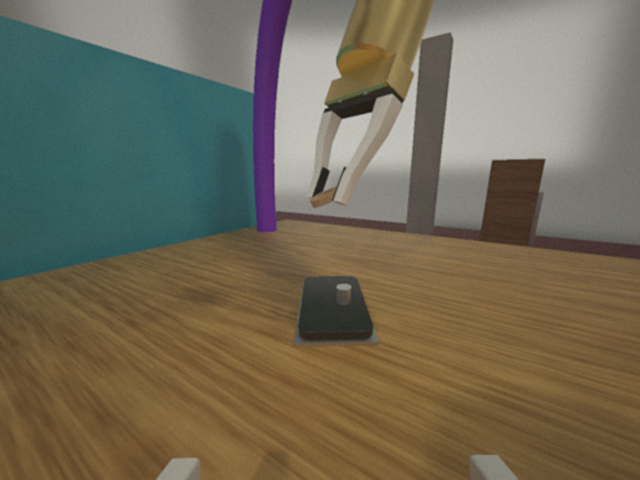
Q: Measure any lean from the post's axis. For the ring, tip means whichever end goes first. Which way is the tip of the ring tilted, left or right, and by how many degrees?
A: Right, 24 degrees
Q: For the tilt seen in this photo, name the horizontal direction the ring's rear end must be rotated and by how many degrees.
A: Right, 24°
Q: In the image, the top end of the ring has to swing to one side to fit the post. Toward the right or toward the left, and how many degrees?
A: Toward the right, 24°
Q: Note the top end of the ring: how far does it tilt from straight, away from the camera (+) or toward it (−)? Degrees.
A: -6°
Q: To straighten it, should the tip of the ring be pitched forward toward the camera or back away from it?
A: The tip should be pitched forward toward the camera.
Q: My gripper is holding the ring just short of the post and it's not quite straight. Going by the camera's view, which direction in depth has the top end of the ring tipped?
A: Toward the camera
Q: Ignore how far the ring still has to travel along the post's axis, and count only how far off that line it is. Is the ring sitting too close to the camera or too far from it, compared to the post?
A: Too close
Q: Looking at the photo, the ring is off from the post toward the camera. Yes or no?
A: Yes
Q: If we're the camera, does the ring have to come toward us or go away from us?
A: away from us
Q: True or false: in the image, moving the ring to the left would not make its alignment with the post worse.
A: False
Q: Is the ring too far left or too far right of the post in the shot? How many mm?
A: Left, 16.0 mm
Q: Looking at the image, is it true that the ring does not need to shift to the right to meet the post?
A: No
